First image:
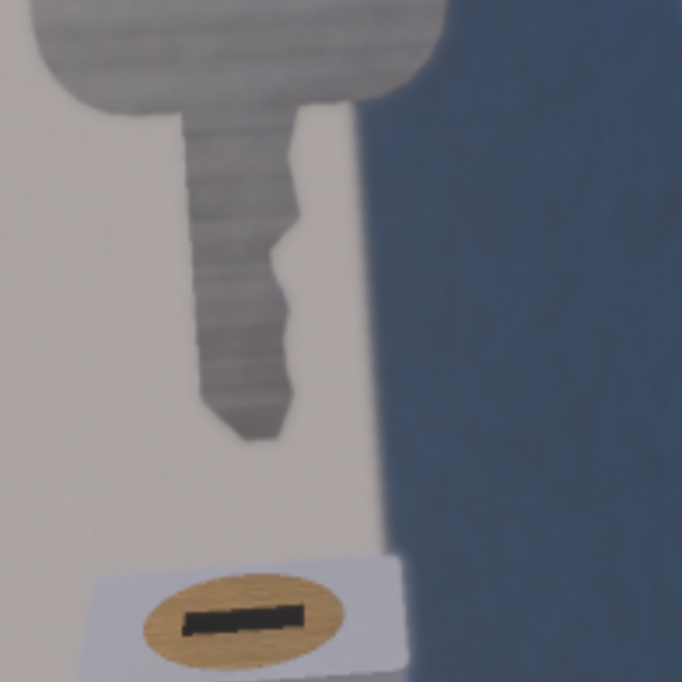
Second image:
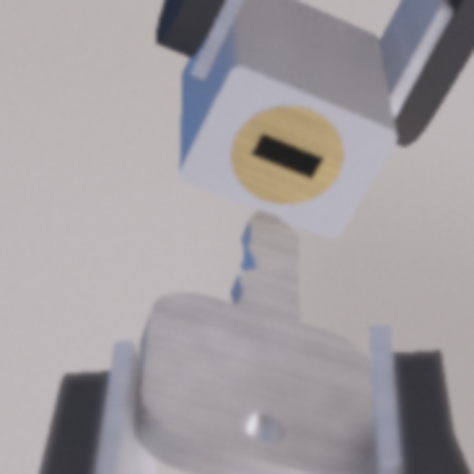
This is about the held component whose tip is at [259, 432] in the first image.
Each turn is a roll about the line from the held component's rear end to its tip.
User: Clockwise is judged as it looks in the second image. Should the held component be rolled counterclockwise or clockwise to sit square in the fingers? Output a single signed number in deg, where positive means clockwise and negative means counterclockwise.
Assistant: -23.9
